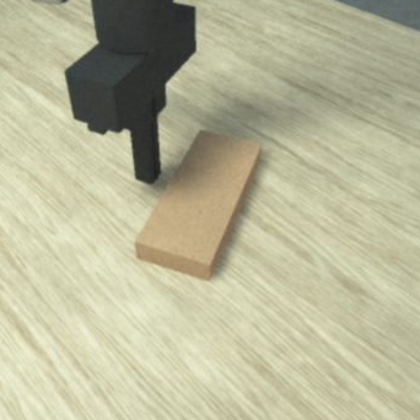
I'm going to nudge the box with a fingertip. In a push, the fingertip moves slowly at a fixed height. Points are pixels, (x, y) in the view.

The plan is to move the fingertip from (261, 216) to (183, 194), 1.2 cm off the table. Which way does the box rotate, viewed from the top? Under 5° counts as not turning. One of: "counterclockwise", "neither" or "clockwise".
clockwise
